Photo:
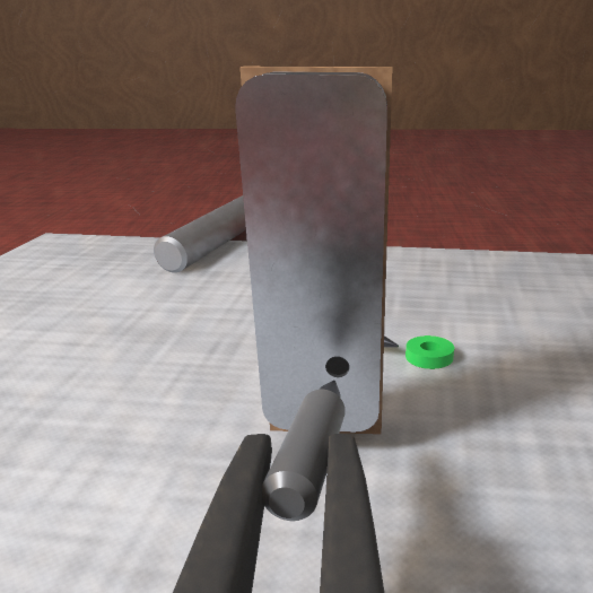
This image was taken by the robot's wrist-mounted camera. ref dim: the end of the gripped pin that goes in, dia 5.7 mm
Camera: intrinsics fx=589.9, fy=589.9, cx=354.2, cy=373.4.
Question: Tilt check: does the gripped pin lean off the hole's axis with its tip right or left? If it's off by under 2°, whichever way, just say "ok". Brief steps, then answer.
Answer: Tip at [334, 381]
50 mm back along its center line: [292, 487]
If it were straight, that would be at [312, 517]
The difference has a component of 24.1 px left
At about 5.46 px/mm, that's 24.1 / 5.46 = 4.4 mm
Its rear end leans asin(4.4 / 50) = 5° that way, so its tip points right
=> right

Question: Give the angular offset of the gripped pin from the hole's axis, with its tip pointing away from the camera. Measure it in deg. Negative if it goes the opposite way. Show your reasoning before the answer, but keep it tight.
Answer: Tip at [334, 381]
50 mm back along its center line: [292, 487]
If it were straight, that would be at [312, 517]
The difference has a component of 24.6 px towards the camera
At about 4.11 px/mm, that's 24.6 / 4.11 = 6.0 mm
Its rear end leans asin(6.0 / 50) = 7° that way, so its tip points away from the camera
=> +7

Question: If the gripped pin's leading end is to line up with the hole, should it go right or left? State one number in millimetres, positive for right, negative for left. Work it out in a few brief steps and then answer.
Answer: Tip at [334, 381], hole at [337, 367]
Gap along the axis ≈ 7.8 mm
Pushed straight in, it lands at [336, 367]
Its miss has a component of 1.0 px left
Scale that way ≈ 3.69 px/mm
Offset = 1.0 / 3.69 = 0.3 mm
=> +0.3
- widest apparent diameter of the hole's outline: 24 px
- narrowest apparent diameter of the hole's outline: 21 px
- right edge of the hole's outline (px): [349, 368]
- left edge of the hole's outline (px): [325, 365]
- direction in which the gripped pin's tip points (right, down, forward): [0.12, -0.37, 0.92]
